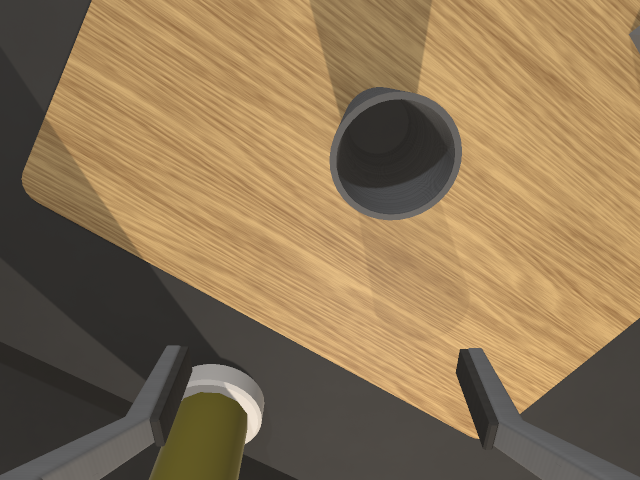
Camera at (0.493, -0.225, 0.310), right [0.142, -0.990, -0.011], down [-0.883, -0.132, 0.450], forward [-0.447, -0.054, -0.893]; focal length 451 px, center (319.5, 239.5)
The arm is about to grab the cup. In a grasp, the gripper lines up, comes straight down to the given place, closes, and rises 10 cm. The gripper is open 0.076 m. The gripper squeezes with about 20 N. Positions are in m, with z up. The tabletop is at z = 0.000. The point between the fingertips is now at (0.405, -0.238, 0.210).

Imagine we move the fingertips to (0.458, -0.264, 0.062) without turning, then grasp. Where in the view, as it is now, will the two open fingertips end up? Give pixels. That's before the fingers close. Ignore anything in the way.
(316, 95) and (459, 95)

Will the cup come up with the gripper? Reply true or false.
false

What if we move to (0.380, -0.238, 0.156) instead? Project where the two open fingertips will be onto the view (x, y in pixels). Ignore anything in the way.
(224, 316) and (406, 317)

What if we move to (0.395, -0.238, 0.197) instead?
(202, 352) and (437, 354)
